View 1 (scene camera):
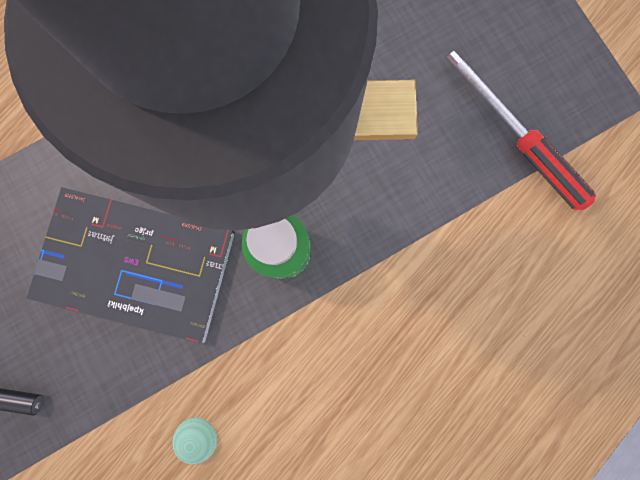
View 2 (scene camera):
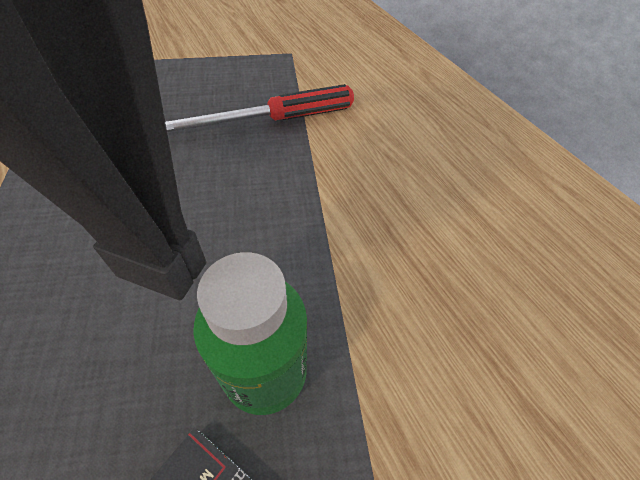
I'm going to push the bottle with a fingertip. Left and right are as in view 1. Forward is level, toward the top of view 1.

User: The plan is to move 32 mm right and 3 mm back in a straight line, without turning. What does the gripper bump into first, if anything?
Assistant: Nothing
